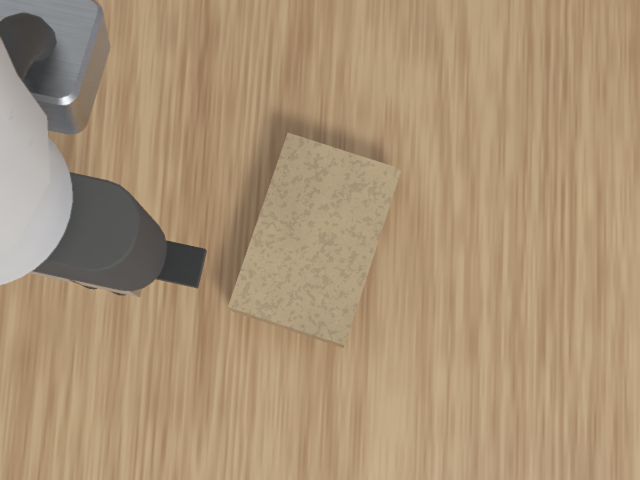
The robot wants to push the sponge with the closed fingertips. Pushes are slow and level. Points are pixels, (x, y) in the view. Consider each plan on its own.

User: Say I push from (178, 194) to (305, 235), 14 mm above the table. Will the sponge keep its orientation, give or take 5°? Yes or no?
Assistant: Yes

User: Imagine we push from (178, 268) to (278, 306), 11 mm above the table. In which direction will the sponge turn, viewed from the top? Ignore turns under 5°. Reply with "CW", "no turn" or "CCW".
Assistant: CCW

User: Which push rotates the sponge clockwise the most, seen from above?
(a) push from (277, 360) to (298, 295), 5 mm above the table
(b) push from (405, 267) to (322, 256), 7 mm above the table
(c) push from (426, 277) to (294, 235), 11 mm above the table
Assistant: (b)

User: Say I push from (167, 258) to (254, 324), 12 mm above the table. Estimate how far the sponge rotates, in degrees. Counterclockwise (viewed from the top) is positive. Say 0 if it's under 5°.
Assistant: 22

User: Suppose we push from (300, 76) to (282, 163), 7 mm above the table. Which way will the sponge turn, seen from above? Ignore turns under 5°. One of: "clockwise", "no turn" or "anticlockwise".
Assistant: anticlockwise

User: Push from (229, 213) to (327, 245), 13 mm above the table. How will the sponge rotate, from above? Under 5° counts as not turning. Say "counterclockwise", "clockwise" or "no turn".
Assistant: no turn
